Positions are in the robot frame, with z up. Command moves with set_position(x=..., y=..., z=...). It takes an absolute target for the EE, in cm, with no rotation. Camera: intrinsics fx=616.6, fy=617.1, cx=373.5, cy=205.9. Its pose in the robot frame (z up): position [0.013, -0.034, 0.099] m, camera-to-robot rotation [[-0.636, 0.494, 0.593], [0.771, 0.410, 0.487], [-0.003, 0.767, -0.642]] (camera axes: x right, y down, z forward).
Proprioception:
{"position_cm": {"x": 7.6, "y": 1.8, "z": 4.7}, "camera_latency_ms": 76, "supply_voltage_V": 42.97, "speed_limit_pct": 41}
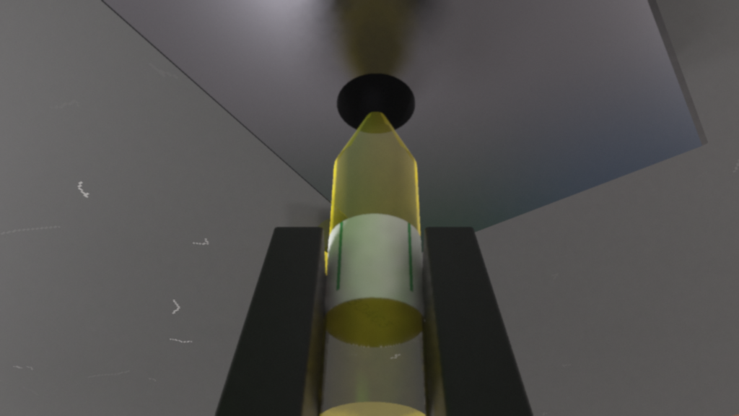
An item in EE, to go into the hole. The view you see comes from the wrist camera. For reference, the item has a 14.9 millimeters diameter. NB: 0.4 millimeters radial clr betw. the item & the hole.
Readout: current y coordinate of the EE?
1.8 cm
